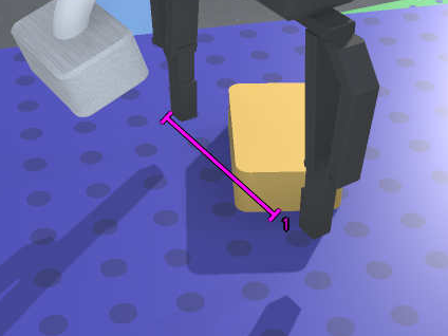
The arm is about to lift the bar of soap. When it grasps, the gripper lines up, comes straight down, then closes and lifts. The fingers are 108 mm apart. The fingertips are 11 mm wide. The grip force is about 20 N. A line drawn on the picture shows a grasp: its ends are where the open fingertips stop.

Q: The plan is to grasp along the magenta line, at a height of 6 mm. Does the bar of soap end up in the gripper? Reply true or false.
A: false
